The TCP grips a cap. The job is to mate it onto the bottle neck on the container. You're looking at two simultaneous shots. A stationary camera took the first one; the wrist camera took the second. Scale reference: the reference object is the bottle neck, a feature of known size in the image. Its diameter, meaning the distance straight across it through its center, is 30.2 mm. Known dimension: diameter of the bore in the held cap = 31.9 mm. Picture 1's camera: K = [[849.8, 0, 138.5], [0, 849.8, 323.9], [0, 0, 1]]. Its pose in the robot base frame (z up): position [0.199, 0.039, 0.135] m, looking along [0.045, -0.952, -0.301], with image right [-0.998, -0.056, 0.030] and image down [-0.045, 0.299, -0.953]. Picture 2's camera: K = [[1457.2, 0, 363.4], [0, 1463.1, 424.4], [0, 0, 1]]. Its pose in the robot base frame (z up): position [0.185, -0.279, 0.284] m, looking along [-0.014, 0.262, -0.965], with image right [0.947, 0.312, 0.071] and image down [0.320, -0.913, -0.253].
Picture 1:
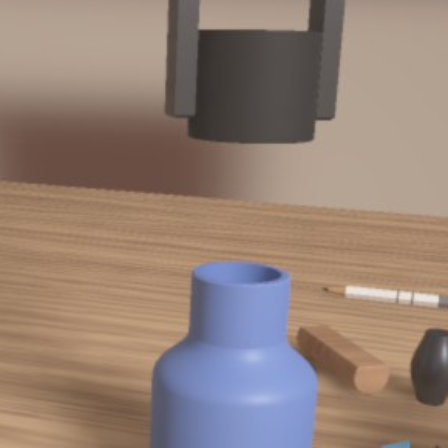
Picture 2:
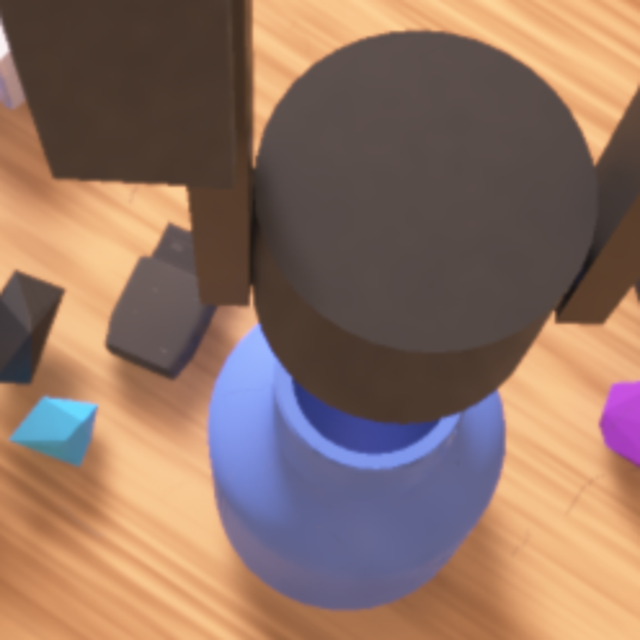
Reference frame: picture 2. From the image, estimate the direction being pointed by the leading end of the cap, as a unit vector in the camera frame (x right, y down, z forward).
[-0.08, 0.25, 0.96]
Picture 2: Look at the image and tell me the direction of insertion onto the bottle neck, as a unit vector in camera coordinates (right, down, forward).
[-0.07, 0.25, 0.96]
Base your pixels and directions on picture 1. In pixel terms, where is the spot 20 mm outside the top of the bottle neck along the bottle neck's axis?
(245, 207)
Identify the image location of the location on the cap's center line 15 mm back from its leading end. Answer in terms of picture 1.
(253, 84)
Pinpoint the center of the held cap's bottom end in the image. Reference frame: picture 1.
(250, 137)
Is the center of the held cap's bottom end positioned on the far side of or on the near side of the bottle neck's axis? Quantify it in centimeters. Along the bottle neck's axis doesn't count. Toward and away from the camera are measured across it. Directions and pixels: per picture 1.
far side, 0.01 cm
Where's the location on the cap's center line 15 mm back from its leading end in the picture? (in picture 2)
(411, 237)
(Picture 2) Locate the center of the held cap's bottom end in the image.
(398, 282)
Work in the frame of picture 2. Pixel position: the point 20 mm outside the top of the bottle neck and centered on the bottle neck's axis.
(384, 333)
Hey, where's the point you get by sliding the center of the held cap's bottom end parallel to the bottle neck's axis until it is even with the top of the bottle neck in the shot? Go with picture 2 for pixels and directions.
(372, 375)
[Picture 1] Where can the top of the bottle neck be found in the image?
(241, 272)
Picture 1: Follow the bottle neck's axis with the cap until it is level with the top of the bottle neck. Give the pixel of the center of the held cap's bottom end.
(241, 272)
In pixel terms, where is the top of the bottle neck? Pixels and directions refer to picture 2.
(373, 374)
